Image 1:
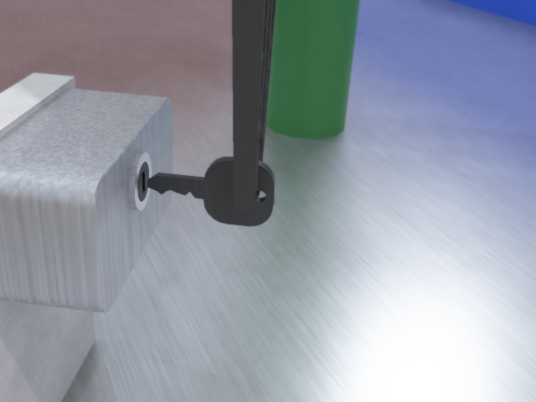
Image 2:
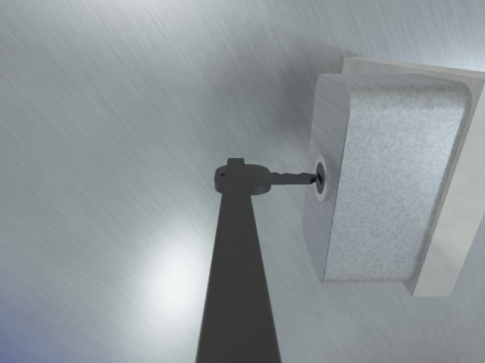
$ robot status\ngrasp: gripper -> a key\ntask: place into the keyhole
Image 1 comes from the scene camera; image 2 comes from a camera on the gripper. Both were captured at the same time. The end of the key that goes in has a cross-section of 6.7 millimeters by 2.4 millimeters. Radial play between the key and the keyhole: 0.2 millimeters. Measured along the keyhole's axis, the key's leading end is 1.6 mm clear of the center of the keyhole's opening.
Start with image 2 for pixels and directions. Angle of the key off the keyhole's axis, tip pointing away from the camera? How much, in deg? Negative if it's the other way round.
0

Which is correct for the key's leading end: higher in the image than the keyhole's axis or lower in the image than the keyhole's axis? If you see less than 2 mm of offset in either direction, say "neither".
neither

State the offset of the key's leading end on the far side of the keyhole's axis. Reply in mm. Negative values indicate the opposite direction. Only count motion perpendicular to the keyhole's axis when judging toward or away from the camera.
0
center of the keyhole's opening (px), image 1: (143, 181)
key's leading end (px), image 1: (148, 182)
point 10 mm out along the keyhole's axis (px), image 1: (174, 184)
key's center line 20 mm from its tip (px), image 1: (210, 189)
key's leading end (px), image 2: (315, 178)
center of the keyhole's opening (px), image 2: (319, 178)
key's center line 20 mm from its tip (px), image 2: (265, 178)
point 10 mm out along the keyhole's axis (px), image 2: (294, 178)
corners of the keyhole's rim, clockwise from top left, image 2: (318, 171), (322, 178), (321, 185), (317, 177)
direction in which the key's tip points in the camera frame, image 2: [1.00, -0.01, 0.02]
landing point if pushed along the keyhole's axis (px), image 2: (319, 178)
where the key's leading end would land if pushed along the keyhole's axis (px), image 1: (143, 182)
